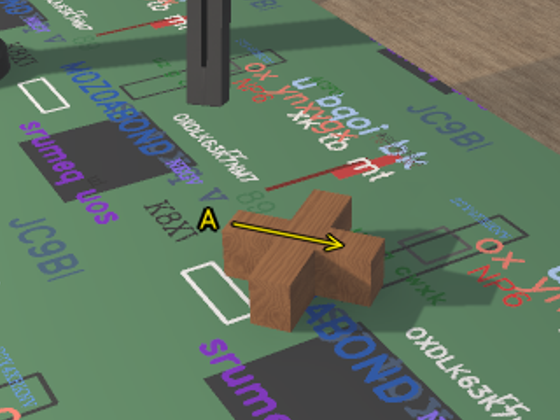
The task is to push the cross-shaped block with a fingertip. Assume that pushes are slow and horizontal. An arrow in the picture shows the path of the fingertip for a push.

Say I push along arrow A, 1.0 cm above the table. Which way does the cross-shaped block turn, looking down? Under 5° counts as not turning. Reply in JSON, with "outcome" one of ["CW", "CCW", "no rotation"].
{"outcome": "CW"}
